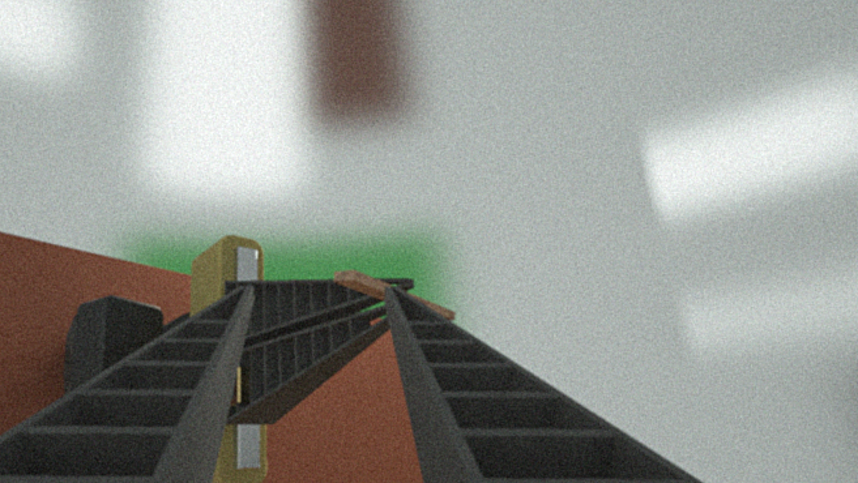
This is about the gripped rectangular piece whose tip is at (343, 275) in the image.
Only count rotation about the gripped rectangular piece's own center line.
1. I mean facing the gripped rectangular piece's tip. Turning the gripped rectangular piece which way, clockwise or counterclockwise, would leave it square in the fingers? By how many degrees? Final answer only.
Counterclockwise, 9 deg
